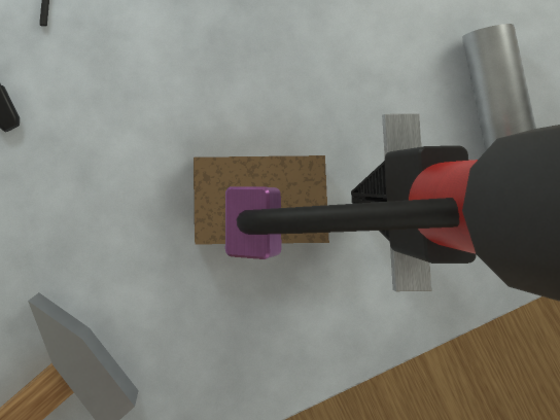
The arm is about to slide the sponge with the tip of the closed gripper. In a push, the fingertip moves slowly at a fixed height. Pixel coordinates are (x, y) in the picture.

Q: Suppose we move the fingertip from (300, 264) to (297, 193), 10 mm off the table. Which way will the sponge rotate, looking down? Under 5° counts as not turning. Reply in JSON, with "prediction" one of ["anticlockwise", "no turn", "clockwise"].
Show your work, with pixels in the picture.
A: In the picture, it goes mostly up.
The center of mass is at (258, 198).
The push's line passes right of the center of mass.
Pushing up, right of the center of mass, turns it counterclockwise.
Answer: {"prediction": "anticlockwise"}
